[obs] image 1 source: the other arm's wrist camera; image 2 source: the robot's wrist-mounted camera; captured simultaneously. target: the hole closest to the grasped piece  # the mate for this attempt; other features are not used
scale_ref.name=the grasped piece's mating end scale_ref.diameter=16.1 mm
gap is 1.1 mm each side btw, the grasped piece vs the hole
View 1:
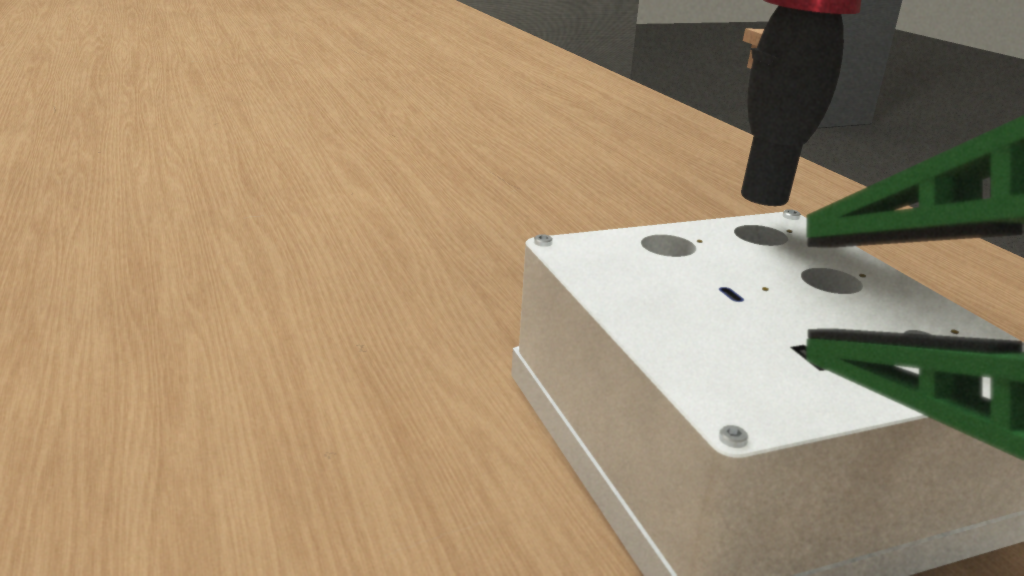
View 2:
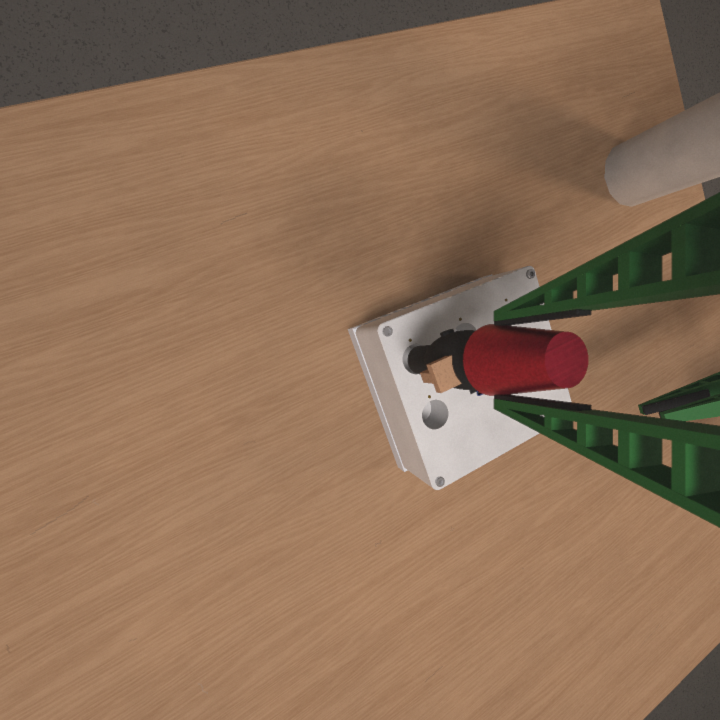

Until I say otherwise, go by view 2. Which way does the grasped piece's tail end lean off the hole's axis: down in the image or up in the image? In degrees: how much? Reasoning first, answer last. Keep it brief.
Tip at (419, 359)
50 mm back along its center line: (473, 359)
If it were straight, that would be at (473, 364)
The difference has a component of 4.4 px up in the image
At about 2.29 px/mm, that's 4.4 / 2.29 = 1.9 mm
Its tail end leans asin(1.9 / 50) = 2° that way, so its tip points down in the image
So: 2° up

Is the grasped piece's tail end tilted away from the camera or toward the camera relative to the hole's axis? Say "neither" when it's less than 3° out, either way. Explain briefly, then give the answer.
If it were straight, the grasped piece would be seen about 28° from end-on
It's seen about 28° from end-on
Its tail end leans 28 - 28 = 0°
So: neither

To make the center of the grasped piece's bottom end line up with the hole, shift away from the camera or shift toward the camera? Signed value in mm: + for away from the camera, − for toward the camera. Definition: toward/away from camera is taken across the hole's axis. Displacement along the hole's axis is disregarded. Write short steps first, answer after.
View 2: tip at (419, 359), hole at (416, 359)
View 1: tip at (764, 197), hole at (760, 234)
Let g be the gap along the axis, d the offset away from view 2's camera, and s the offset downward in view 2
s ≈ 0.4 mm
In view 2 it looks 1.9 mm out along the axis: 0.46 g + 0.89 d = 1.9
In view 1 it looks 12.7 mm out along the axis: 0.93 g - 0.35 d - 0.09 s = 12.7
Solving: g = 12.1 mm, d = -4.1 mm
So: 4.1
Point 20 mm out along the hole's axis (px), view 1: (771, 180)
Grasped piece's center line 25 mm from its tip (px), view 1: (781, 127)
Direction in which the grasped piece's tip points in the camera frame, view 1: [-0.09, 0.89, 0.45]
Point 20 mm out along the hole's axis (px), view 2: (433, 360)
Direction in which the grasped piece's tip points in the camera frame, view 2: [-0.32, 0.00, 0.95]
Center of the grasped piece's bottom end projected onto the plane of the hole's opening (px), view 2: (410, 359)
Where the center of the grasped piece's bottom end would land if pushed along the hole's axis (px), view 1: (757, 230)

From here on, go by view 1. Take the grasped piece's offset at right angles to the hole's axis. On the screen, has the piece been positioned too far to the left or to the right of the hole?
It has been positioned too far to the left.
